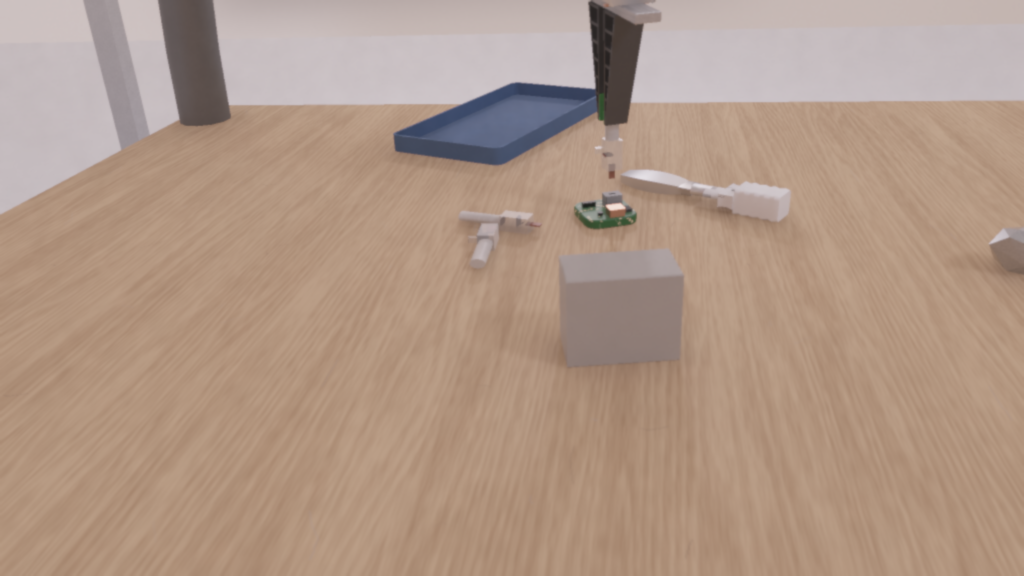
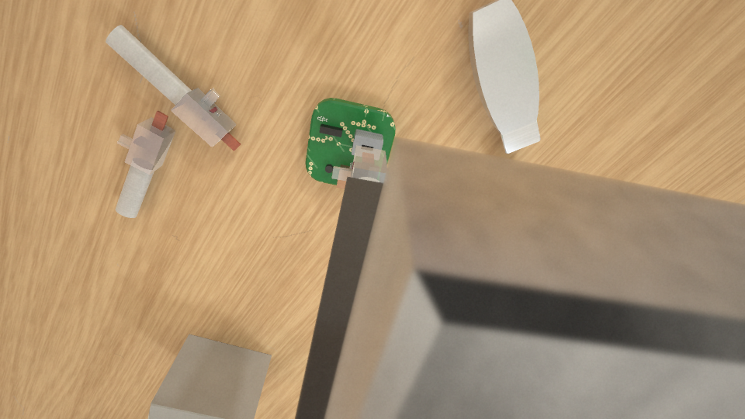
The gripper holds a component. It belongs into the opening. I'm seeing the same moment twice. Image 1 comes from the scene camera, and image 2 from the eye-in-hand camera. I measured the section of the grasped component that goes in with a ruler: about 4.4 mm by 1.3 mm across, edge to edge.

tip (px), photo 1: (611, 178)
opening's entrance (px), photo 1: (612, 193)
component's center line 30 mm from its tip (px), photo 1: (612, 134)
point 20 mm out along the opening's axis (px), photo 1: (612, 165)
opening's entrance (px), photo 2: (367, 147)
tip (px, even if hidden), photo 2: (368, 154)
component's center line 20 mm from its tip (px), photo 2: (368, 176)
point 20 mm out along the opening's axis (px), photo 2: (367, 167)
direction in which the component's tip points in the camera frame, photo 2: [-0.01, -0.51, 0.86]
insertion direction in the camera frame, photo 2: [-0.01, -0.51, 0.86]
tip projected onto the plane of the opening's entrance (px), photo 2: (368, 145)
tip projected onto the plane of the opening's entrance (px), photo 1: (611, 193)

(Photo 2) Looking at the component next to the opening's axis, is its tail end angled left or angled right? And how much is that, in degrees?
right, 0.1 deg

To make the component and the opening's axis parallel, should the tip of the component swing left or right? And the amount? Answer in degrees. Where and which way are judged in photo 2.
right, 0.1 deg

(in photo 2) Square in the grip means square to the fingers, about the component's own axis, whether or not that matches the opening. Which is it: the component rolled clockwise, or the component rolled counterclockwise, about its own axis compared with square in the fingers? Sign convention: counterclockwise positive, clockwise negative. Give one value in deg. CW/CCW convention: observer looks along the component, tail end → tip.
0.0

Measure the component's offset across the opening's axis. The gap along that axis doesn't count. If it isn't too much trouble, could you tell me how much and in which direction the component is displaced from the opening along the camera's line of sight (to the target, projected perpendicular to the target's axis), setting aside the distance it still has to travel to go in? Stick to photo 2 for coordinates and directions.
1.2 mm toward the camera

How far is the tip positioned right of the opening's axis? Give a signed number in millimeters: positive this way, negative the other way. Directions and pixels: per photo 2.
+0.3
